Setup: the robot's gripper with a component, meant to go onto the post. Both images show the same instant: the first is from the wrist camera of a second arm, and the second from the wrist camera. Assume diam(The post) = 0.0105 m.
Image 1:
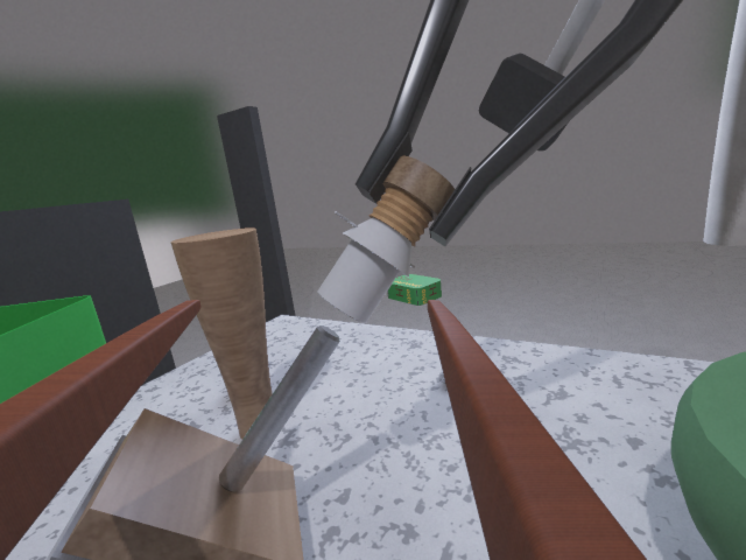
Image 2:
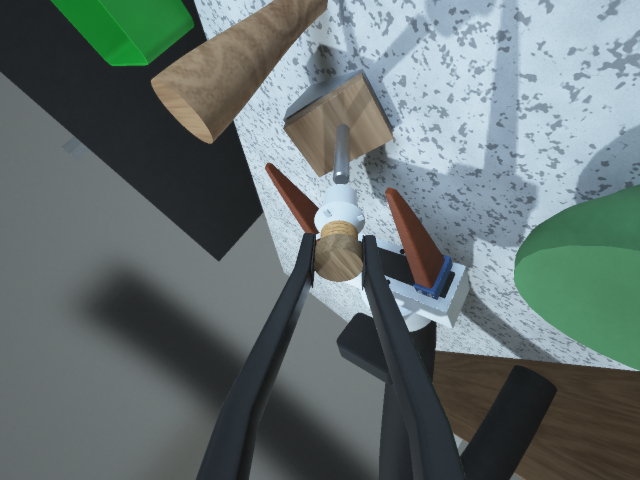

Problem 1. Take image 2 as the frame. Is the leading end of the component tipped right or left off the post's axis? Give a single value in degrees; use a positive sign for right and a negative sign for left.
0
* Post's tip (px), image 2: (341, 179)
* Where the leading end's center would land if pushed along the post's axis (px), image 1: (325, 332)

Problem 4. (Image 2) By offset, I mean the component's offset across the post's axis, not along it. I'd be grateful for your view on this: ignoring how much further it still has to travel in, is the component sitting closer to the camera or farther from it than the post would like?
farther

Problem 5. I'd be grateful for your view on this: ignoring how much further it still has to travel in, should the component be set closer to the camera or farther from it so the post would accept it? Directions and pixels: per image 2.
closer
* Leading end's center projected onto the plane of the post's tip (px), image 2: (340, 187)
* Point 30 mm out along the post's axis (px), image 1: (373, 265)
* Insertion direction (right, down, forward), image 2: [0.07, -0.69, 0.72]
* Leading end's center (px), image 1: (341, 307)
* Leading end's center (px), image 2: (340, 198)
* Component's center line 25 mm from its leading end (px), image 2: (339, 224)
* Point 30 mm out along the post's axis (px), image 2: (340, 209)

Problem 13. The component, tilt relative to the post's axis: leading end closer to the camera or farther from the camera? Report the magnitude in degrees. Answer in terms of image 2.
0°
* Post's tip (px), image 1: (330, 331)
